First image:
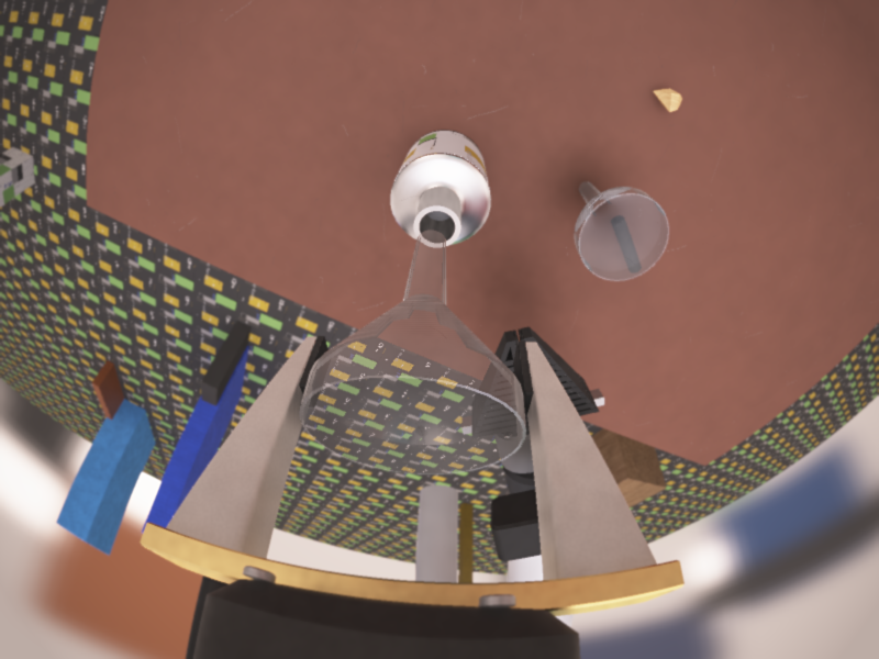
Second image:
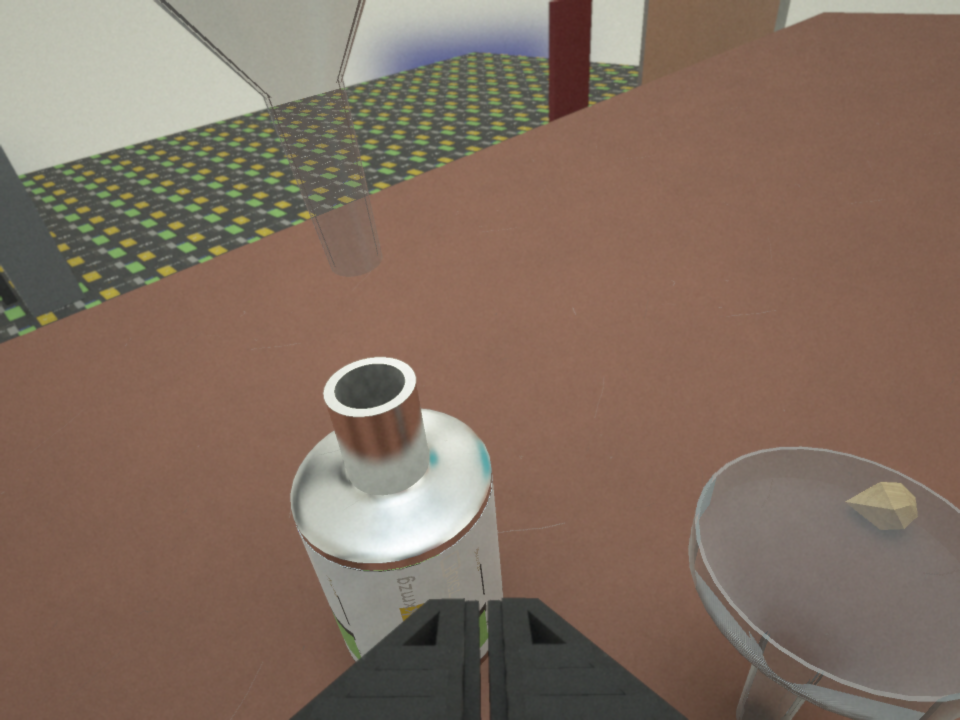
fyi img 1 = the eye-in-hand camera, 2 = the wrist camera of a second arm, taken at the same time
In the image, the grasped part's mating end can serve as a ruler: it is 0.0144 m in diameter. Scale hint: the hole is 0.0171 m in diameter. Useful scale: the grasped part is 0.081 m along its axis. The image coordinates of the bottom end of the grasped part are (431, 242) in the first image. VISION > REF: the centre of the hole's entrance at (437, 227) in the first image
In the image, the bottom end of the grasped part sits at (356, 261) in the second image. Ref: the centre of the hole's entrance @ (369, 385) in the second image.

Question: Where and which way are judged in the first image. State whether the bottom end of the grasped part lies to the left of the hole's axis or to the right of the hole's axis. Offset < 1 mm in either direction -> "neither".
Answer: left
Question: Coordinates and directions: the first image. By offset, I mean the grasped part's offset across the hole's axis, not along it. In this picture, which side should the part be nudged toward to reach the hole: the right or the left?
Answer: It should be nudged toward the right.
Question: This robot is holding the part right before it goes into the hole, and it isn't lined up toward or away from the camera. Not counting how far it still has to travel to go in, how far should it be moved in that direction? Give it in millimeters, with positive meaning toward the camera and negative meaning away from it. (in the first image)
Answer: -7 mm
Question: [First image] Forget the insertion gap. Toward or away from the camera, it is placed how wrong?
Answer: Too much toward the camera
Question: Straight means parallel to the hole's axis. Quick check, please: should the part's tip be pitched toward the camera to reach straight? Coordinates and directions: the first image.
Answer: No
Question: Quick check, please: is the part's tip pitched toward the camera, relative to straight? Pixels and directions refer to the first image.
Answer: Yes
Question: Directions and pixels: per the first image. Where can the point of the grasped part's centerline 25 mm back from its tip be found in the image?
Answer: (426, 284)
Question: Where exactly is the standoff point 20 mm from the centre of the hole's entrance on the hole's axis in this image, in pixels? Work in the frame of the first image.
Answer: (434, 247)
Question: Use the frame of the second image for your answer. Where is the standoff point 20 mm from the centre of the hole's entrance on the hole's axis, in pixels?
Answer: (352, 314)
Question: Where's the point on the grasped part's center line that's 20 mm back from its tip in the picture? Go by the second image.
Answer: (330, 176)
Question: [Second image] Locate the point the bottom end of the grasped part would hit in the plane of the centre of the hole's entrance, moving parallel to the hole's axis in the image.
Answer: (380, 365)
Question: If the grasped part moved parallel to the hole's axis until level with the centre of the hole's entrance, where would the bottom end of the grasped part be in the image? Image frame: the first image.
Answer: (435, 212)
